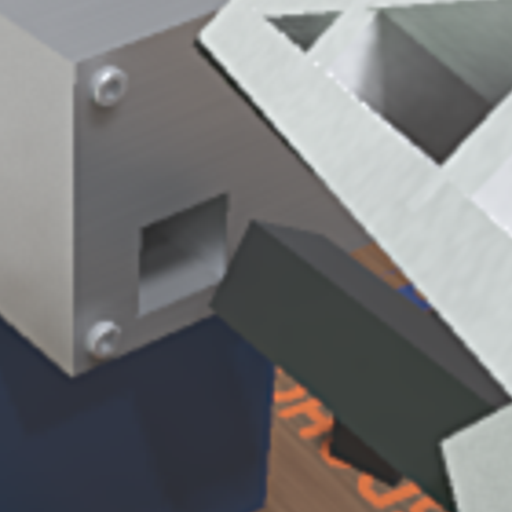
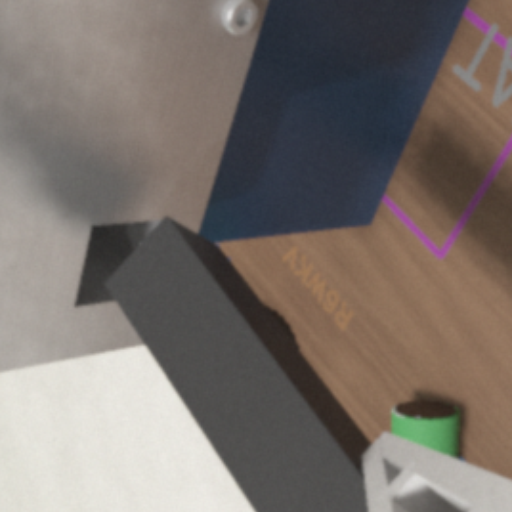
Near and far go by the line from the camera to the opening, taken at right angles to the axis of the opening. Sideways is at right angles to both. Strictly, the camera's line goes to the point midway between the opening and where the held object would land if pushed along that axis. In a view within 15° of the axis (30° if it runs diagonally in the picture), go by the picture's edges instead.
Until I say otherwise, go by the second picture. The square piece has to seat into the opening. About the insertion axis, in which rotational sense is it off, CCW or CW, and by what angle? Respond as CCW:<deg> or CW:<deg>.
CW:29
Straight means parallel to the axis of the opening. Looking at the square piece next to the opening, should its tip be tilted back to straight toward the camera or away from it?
Its tip should be tilted back away from the camera.
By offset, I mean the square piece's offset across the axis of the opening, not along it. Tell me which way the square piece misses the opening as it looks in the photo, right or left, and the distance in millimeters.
Right, 4.9 millimeters
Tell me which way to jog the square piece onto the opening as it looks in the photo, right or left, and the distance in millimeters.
Left, 4.9 millimeters
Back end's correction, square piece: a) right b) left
a
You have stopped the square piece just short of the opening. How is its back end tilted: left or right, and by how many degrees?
Left, 5°
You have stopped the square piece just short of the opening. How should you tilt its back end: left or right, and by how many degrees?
Right, 5°
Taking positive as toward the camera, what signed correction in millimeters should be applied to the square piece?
-5.4 mm
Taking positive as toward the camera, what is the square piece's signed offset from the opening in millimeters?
+5.4 mm
